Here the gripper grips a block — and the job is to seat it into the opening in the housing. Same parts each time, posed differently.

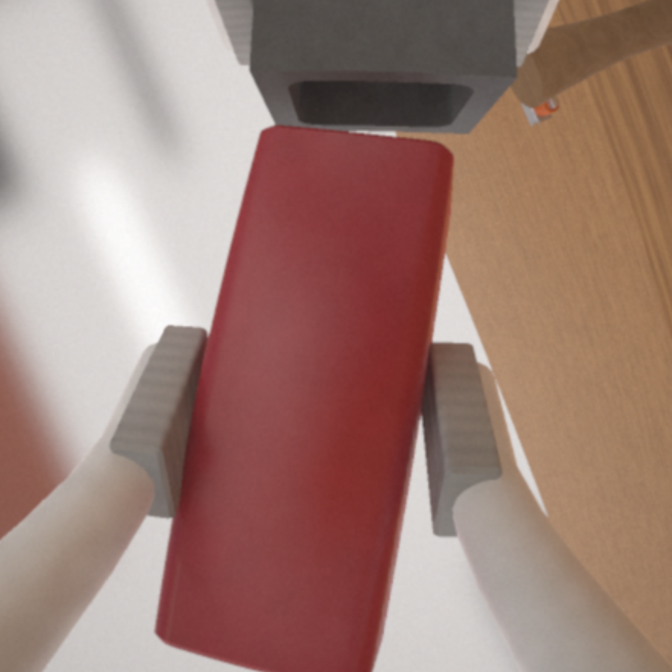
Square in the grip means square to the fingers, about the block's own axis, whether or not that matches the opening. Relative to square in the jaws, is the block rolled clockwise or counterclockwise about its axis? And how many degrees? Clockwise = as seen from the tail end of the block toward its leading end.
counterclockwise, 8°
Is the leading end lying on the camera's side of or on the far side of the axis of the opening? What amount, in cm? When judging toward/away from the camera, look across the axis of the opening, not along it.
camera's side, 0.92 cm
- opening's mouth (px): (378, 106)
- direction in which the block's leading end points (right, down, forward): [0.16, -0.94, 0.30]
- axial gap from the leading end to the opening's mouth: 1.20 cm

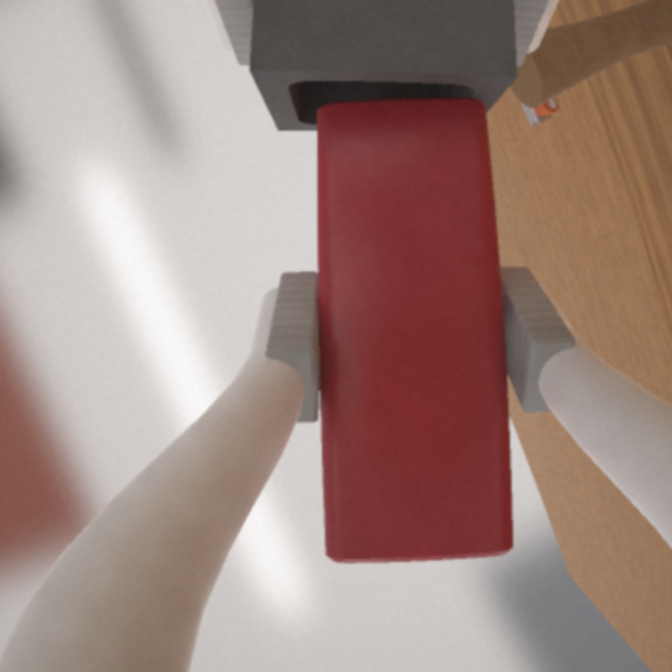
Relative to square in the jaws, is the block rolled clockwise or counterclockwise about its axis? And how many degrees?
counterclockwise, 4°
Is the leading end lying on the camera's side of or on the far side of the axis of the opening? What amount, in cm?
far side, 0.35 cm
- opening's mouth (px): (378, 106)
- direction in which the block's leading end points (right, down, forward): [-0.03, -0.97, 0.23]
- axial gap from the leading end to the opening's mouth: 0.32 cm

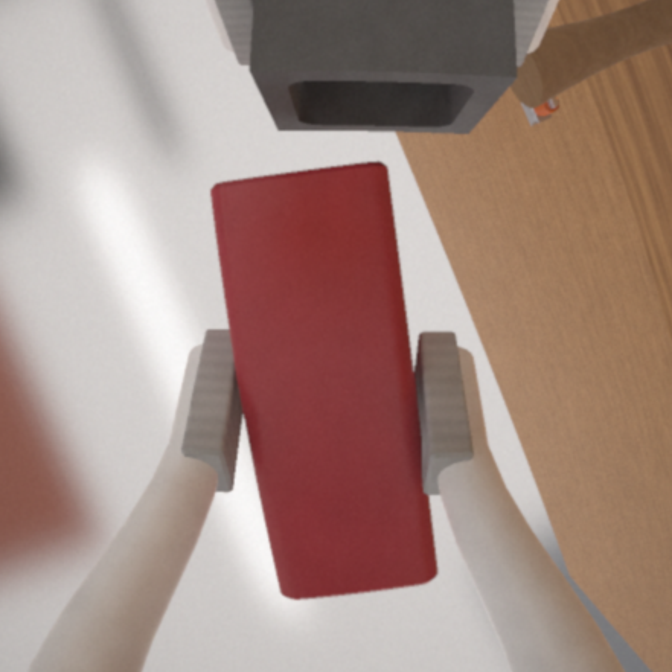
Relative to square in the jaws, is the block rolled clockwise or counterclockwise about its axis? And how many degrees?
0°
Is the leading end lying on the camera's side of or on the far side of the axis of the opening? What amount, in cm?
camera's side, 0.03 cm
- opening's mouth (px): (378, 106)
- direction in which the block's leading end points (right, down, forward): [-0.13, -0.99, -0.05]
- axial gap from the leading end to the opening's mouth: 1.13 cm

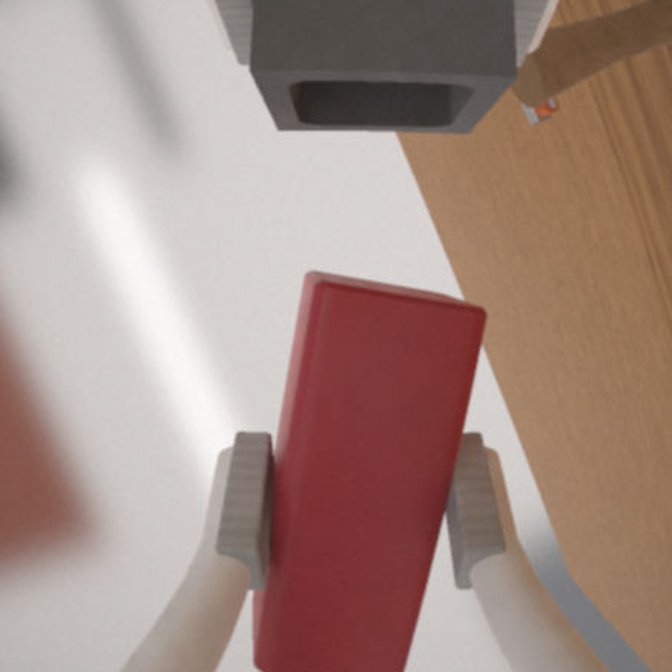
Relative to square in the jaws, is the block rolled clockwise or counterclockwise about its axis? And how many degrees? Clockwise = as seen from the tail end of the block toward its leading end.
clockwise, 8°
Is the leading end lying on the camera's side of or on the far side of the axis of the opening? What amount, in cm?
far side, 0.01 cm
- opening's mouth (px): (378, 106)
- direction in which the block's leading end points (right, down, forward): [0.18, -0.98, -0.01]
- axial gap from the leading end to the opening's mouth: 2.75 cm

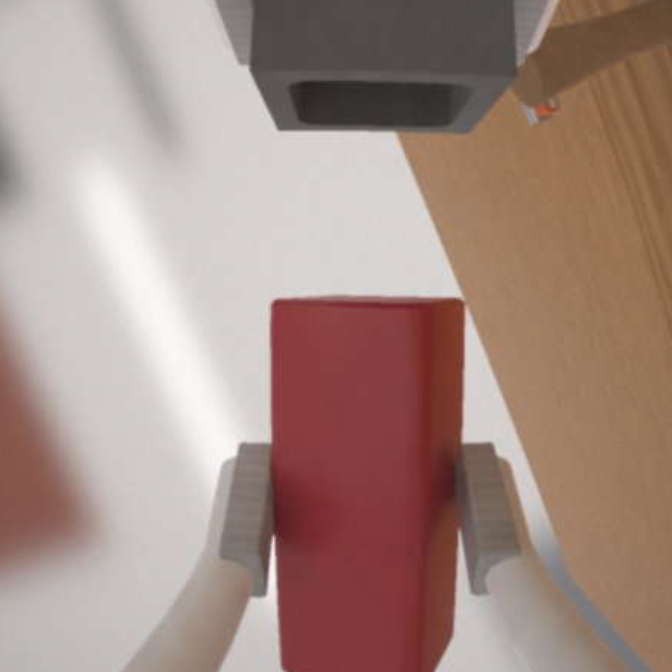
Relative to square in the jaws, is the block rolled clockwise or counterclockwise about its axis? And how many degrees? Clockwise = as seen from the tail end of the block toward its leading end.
counterclockwise, 23°
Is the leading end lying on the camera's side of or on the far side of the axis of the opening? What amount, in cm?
far side, 0.21 cm
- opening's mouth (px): (378, 106)
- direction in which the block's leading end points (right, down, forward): [0.01, -1.00, 0.03]
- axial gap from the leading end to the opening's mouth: 2.92 cm

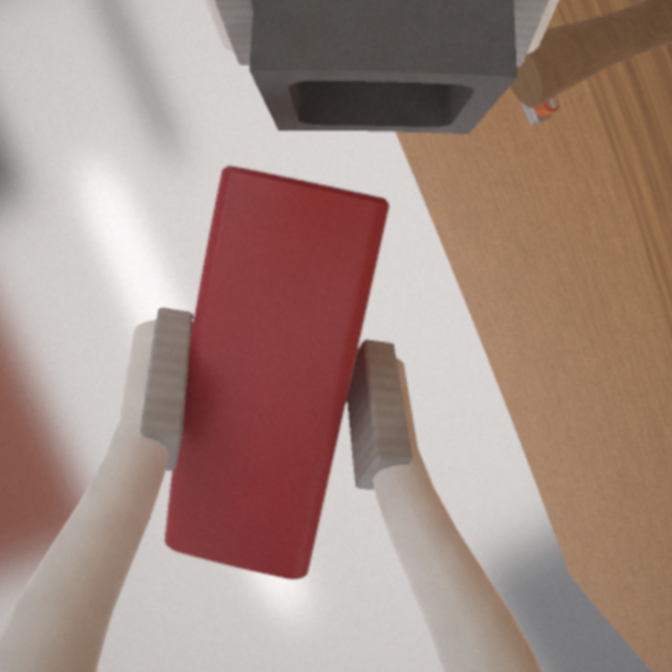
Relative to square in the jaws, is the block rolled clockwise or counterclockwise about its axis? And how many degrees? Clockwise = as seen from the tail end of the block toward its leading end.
counterclockwise, 17°
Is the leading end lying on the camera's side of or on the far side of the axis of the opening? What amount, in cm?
far side, 0.32 cm
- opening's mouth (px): (378, 106)
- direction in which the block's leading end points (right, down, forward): [0.22, -0.97, -0.10]
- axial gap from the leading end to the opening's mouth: 1.14 cm

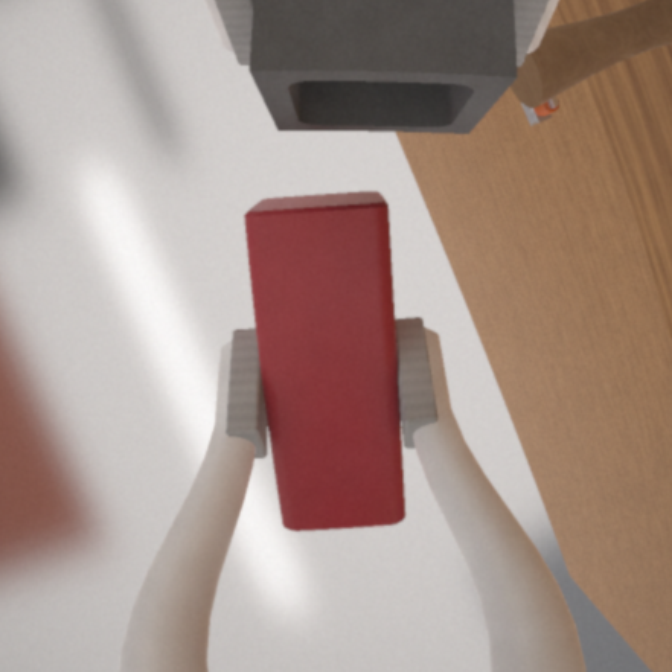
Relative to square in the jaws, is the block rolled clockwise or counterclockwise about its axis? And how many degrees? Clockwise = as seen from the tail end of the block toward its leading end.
0°
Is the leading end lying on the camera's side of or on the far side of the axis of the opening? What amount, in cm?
far side, 2.03 cm
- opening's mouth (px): (378, 106)
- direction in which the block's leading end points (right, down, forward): [-0.06, -0.98, -0.19]
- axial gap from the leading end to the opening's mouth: 1.22 cm

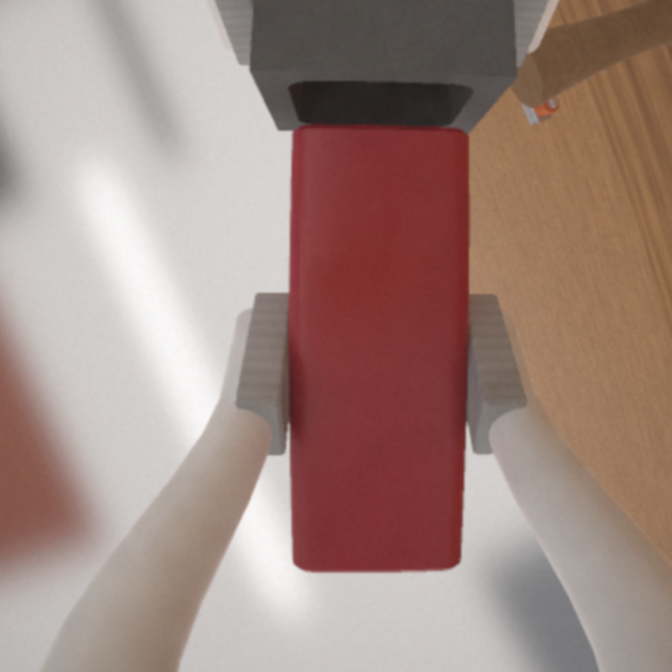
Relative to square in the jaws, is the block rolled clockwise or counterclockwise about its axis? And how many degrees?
0°
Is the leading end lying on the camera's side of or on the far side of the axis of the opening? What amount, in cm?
0.00 cm
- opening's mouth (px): (378, 106)
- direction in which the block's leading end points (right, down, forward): [0.01, -1.00, 0.03]
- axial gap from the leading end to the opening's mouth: 0.57 cm
